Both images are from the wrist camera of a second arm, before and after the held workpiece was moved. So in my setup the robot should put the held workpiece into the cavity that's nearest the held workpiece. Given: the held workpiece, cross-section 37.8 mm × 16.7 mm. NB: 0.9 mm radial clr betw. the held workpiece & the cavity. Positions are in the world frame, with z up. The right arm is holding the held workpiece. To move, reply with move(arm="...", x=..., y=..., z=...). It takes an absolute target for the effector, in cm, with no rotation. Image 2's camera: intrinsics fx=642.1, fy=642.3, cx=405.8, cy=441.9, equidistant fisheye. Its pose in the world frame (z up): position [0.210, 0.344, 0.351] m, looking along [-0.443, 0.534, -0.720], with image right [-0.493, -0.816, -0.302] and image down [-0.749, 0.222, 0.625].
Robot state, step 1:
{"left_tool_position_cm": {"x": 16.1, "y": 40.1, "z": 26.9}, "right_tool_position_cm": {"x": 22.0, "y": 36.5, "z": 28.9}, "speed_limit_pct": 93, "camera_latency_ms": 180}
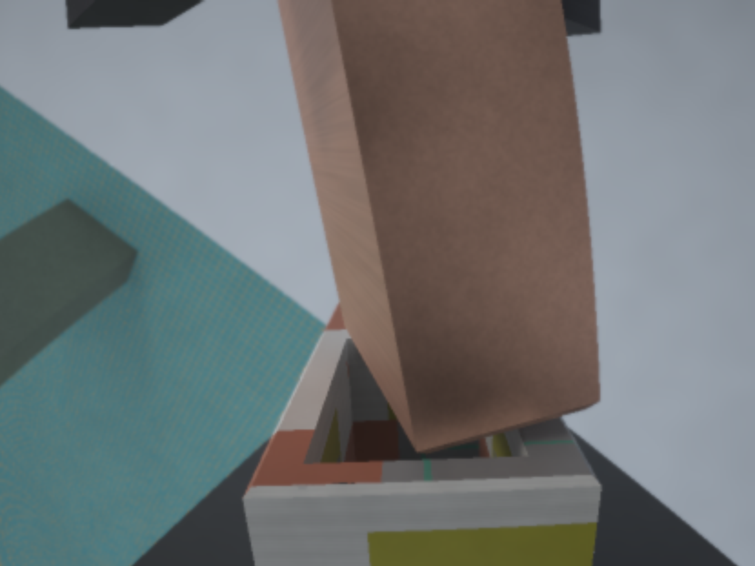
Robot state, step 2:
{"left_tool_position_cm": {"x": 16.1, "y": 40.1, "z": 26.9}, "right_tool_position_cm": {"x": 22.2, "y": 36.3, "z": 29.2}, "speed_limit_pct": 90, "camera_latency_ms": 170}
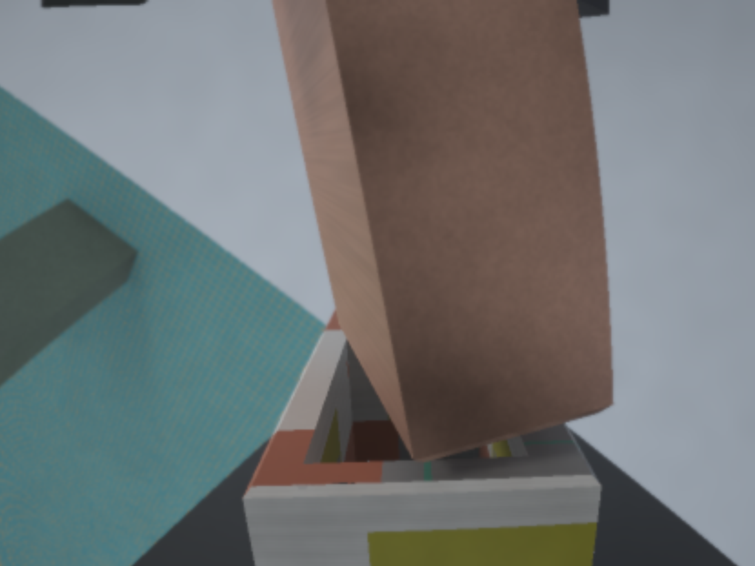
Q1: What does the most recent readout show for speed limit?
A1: 90%

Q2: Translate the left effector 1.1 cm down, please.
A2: move(arm="left", x=16.1, y=40.1, z=25.8)
